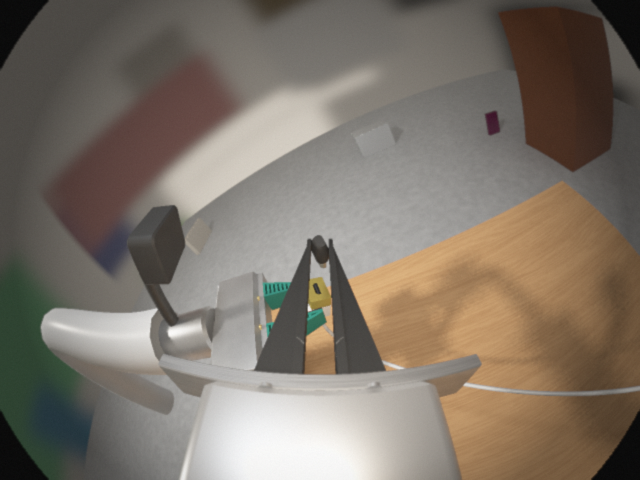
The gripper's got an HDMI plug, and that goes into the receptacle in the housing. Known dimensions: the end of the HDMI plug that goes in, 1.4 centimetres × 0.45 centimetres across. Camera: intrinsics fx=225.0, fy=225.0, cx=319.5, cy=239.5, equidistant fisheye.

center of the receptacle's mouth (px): (316, 288)
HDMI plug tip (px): (320, 261)
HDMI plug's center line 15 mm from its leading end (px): (320, 250)
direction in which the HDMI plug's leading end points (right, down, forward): [0.02, 0.61, 0.79]
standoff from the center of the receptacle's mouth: 29.1 mm
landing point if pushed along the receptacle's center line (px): (320, 287)
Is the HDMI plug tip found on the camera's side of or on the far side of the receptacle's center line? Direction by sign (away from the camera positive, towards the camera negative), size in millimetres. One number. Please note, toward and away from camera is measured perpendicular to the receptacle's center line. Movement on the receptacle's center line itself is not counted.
+1.0
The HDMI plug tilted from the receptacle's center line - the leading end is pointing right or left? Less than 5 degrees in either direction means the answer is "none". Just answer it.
none
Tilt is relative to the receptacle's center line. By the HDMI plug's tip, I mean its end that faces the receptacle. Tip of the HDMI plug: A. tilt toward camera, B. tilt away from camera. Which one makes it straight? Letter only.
A
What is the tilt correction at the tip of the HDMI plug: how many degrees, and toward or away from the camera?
19.5° toward the camera
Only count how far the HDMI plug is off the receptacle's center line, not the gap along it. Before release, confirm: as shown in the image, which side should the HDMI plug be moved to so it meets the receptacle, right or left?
Left
